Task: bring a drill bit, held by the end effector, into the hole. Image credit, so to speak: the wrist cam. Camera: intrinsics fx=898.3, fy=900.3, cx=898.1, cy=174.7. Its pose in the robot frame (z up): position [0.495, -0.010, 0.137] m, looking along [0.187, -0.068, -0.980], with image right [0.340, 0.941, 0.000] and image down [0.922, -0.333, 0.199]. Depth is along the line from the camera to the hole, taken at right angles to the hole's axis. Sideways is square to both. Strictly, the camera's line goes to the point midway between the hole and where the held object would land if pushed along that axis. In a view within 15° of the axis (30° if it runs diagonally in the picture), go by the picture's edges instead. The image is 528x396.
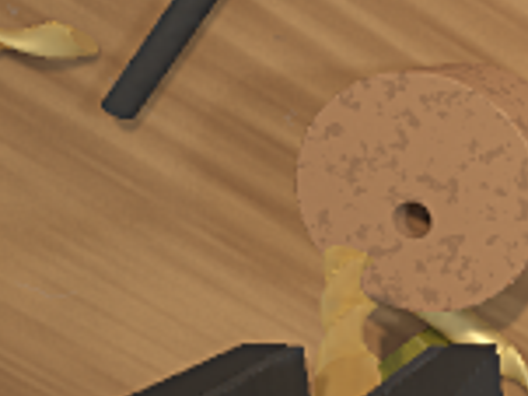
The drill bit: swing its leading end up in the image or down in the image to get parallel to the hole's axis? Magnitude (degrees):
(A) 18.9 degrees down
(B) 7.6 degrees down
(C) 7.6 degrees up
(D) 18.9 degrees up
A
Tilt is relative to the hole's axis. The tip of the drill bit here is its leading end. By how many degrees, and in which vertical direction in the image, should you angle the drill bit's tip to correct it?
18.9° down
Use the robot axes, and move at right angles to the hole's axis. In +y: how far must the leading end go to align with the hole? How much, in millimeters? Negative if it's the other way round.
+0.3
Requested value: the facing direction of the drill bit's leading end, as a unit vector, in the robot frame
[-0.29, -0.43, -0.86]
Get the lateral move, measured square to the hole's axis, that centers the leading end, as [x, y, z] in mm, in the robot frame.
[-0.9, 0.3, 0.0]
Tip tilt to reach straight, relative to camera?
24.9° toward the camera.
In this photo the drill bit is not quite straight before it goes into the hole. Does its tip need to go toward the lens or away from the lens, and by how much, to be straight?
Toward the lens, 24.9°
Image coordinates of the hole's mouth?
(412, 220)
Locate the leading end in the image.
(348, 256)
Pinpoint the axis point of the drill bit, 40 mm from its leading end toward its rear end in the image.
(348, 384)
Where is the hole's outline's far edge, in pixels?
(395, 228)
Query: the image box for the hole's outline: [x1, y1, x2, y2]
[392, 200, 432, 239]
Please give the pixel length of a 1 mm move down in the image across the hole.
6.0
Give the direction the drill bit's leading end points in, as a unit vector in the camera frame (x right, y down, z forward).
[-0.50, -0.29, 0.82]
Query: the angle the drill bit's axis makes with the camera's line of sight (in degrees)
21.5 degrees
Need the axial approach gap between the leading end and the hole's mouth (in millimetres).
18.5 mm
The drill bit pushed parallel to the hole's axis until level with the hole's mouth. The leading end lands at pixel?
(413, 225)
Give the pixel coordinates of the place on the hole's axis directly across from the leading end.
(347, 250)
